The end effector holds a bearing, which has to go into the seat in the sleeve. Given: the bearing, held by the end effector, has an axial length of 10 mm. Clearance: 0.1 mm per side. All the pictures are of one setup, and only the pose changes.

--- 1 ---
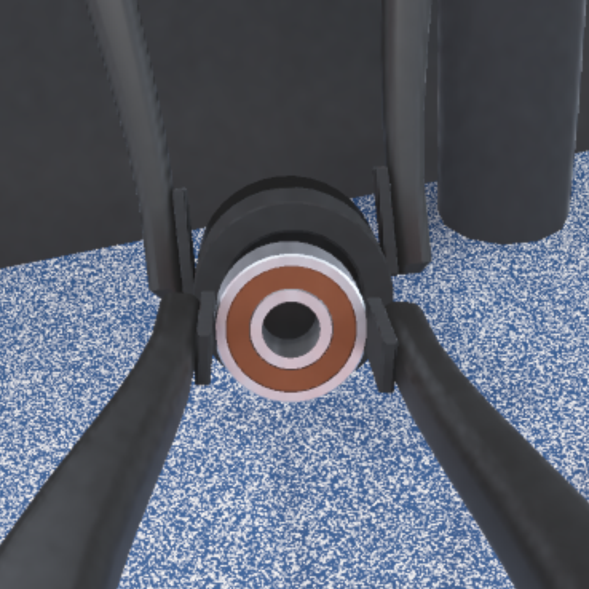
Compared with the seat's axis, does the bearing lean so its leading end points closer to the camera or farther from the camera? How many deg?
Farther, 3°
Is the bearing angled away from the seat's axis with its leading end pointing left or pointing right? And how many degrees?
Left, 1°
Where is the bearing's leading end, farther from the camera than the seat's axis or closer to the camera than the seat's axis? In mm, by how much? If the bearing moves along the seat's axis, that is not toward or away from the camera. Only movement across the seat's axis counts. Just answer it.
Closer, 1.6 mm
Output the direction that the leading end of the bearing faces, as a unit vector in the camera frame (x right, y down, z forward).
[0.03, -0.19, 0.98]
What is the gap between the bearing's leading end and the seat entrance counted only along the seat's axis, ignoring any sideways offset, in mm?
11.8 mm

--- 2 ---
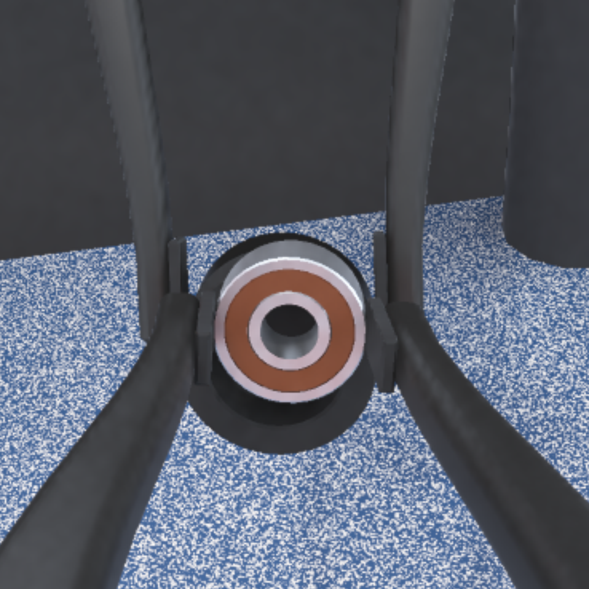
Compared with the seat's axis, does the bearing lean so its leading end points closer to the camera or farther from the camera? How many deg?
Farther, 1°
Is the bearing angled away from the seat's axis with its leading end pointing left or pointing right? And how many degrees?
Left, 2°
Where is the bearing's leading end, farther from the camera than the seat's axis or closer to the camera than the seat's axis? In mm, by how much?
Closer, 13.2 mm
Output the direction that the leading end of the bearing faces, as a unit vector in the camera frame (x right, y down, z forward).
[0.10, -0.26, 0.96]
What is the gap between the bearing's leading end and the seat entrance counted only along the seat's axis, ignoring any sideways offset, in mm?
7.7 mm

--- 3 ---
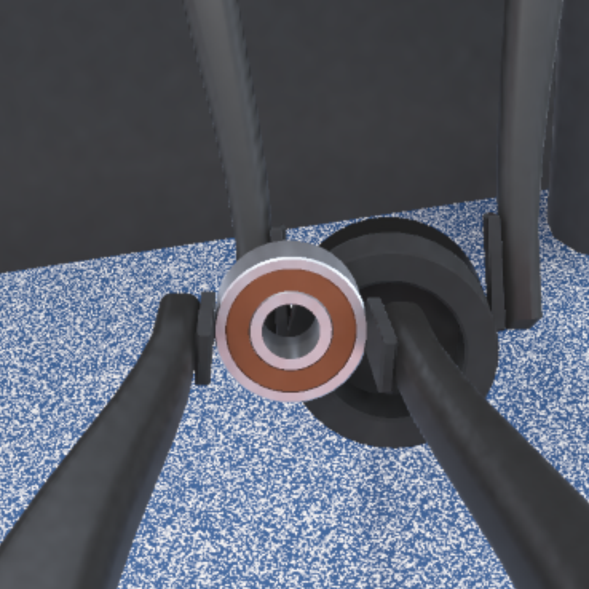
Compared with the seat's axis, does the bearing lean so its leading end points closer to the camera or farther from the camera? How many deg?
Farther, 1°
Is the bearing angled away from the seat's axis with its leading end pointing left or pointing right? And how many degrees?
Left, 6°
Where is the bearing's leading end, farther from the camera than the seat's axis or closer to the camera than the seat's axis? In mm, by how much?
Closer, 7.5 mm
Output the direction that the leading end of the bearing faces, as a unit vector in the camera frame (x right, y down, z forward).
[0.03, -0.25, 0.97]
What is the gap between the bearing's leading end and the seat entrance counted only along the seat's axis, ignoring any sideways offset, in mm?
3.1 mm

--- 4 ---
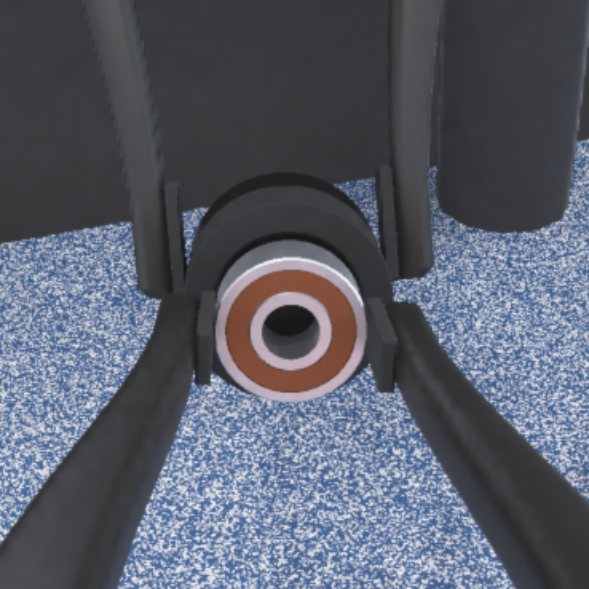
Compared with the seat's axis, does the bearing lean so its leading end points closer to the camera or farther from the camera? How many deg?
0°
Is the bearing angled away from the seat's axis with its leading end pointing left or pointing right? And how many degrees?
0°
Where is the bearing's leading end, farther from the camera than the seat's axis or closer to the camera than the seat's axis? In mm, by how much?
0.0 mm
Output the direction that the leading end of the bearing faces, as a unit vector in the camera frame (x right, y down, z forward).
[0.03, -0.27, 0.96]
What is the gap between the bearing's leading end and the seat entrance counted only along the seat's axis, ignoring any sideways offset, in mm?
3.0 mm

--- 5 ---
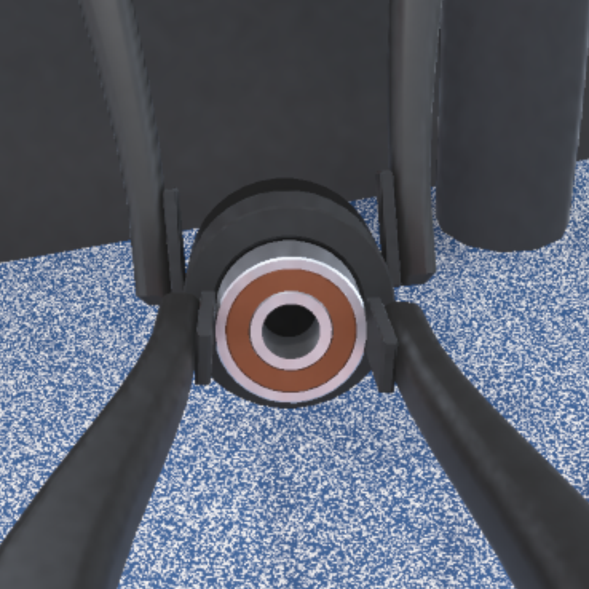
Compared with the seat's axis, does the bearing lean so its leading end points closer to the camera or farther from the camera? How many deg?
0°
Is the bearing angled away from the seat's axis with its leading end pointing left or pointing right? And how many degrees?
0°
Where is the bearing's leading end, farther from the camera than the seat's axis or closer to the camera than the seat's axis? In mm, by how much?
0.0 mm
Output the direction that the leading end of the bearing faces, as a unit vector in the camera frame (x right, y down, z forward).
[0.03, -0.25, 0.97]
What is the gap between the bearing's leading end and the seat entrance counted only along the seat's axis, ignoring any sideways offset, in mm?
0.5 mm

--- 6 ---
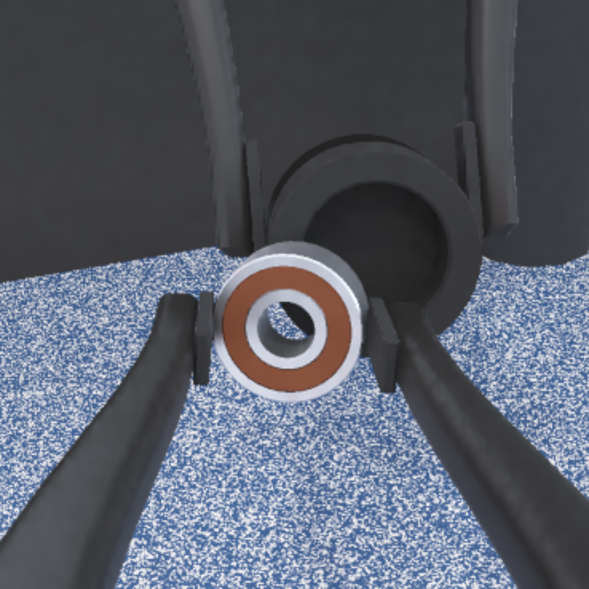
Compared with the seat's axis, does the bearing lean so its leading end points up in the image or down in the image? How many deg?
0°
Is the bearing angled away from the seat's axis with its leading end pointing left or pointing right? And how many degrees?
Right, 11°
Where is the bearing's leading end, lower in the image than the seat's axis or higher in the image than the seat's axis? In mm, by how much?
Lower, 9.1 mm
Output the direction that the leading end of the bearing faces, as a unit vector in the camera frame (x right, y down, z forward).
[0.21, -0.20, 0.96]
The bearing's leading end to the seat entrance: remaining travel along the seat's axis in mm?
Hard to tell when looking along the axis: about 0 to 14 mm. A side view would help.
